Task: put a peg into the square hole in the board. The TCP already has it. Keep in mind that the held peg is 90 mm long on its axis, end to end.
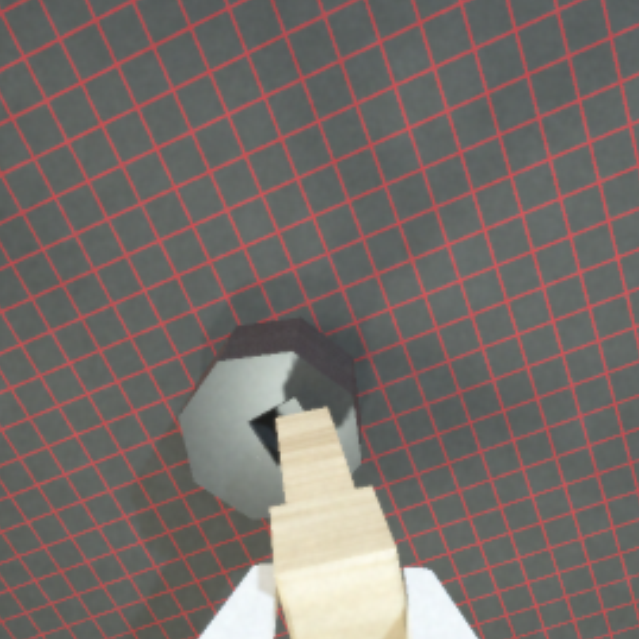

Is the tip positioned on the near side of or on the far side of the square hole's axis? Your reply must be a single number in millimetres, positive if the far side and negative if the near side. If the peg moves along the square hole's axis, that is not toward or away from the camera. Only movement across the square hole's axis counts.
-4.5
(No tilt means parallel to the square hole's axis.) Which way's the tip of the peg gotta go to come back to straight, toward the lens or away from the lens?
Toward
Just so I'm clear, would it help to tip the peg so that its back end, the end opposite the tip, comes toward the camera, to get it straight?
No
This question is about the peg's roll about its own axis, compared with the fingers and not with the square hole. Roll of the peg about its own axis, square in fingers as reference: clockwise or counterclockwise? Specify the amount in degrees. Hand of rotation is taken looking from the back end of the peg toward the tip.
Counterclockwise, 12 degrees
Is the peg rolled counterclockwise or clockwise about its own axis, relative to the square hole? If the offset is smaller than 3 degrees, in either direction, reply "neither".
Clockwise
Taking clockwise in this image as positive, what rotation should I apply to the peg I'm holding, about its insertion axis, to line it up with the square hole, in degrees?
-20°
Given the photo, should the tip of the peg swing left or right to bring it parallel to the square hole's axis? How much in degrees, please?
Right, 7 degrees
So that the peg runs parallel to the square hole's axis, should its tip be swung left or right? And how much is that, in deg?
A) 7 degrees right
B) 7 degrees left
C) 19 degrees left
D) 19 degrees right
A
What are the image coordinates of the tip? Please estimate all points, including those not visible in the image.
[306, 436]
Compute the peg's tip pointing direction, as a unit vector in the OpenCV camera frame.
[-0.10, -0.39, 0.92]
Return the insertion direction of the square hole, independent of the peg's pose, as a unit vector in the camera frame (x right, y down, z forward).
[0.03, -0.45, 0.89]
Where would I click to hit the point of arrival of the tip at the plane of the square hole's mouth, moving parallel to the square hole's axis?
[308, 420]
